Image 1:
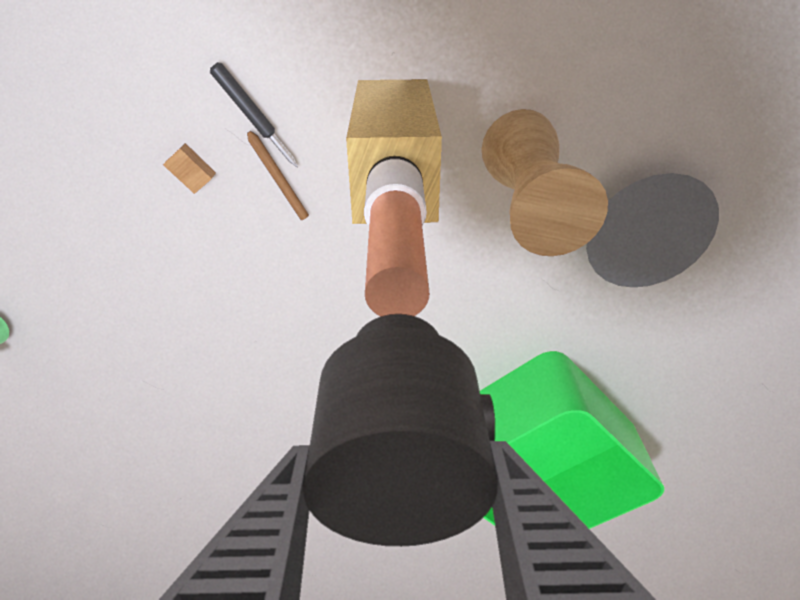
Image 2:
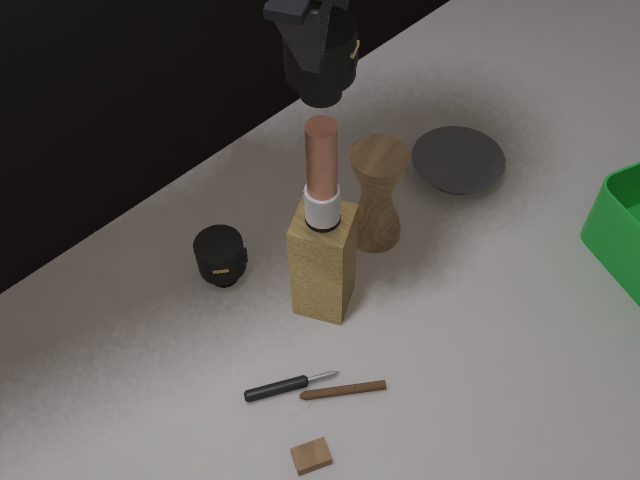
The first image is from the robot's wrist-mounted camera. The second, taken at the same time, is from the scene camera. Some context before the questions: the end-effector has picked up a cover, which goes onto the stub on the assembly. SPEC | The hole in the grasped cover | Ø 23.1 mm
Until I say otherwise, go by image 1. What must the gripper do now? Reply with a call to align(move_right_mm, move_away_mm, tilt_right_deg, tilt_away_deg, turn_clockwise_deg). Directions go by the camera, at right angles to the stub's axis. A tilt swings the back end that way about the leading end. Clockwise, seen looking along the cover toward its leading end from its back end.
align(0.1, -0.2, 0, 0, 0)
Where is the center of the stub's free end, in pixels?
[397, 294]
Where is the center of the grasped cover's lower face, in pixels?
[397, 348]
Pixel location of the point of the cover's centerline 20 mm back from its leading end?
[398, 399]
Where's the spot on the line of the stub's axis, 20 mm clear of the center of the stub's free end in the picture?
[398, 333]
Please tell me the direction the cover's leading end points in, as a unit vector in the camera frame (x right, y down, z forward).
[-0.02, -0.58, 0.81]
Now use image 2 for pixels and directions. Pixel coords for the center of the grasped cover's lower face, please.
[320, 94]
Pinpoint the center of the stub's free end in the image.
[321, 126]
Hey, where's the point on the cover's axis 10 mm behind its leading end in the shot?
[320, 81]
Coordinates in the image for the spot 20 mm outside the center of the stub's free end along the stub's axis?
[320, 102]
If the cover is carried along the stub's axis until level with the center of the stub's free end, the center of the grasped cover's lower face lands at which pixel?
[321, 126]
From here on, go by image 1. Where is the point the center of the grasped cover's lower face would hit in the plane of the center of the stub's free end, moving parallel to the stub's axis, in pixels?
[396, 295]
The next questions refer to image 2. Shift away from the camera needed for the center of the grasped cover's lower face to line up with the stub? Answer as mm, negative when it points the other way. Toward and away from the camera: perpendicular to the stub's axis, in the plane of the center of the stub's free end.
0
